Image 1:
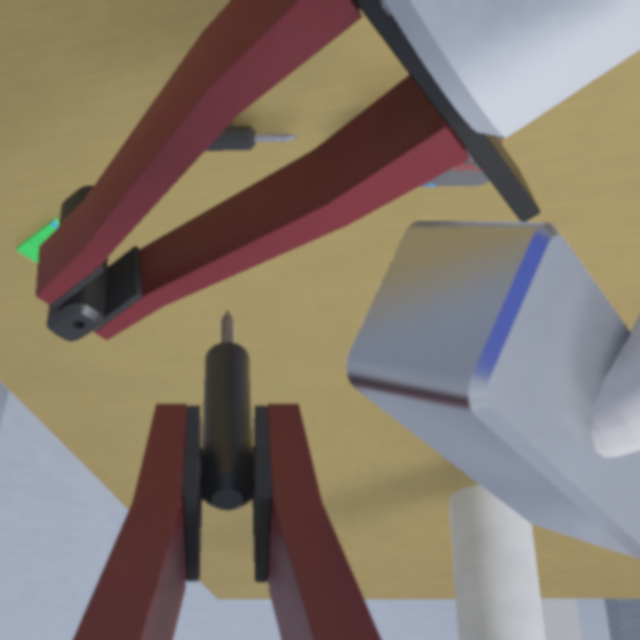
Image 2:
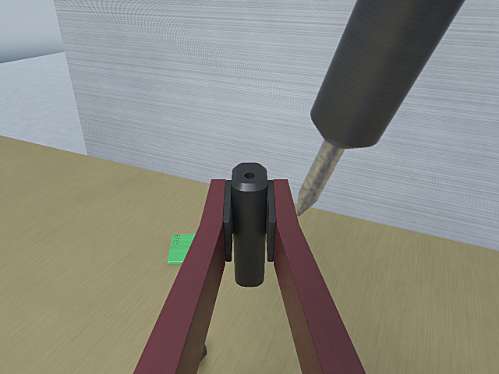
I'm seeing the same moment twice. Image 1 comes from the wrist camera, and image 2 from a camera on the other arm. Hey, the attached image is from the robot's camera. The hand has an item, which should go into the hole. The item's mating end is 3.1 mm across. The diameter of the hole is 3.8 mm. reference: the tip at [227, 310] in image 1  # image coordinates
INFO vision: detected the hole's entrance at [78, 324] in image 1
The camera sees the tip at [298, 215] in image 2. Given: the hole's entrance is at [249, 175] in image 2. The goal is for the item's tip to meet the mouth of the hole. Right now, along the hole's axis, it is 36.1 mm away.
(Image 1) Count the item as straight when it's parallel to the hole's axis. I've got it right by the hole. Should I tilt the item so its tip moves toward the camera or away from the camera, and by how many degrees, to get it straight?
Tip toward the camera, 16°
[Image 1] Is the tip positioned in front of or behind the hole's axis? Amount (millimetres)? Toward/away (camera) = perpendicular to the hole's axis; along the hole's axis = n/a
In front, 51.9 mm
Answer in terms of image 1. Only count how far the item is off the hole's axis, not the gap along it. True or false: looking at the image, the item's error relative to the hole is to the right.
True
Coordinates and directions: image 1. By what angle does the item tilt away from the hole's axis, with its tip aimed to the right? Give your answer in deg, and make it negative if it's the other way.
3
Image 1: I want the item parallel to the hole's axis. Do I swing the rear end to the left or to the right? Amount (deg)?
Right, 3°
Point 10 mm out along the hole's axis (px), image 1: [76, 351]
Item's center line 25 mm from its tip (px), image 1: [227, 379]
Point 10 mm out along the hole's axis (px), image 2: [249, 151]
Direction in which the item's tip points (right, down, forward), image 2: [-0.23, 0.68, 0.70]
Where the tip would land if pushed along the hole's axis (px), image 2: [285, 340]
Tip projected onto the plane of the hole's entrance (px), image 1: [223, 200]
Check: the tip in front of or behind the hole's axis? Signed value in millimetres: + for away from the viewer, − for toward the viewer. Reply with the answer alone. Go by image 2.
-63.3
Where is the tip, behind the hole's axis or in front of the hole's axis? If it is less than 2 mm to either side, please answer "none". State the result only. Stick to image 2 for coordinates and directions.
In front
